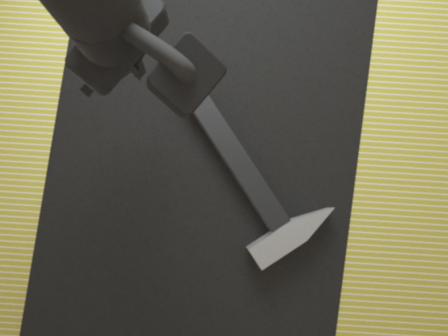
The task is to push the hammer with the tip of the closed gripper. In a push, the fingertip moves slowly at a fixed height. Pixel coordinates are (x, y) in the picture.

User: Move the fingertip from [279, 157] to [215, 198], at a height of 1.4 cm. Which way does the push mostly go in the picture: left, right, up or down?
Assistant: left

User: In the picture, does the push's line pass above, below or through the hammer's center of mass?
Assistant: Above it

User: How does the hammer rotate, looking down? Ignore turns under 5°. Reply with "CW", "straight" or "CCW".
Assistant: CCW
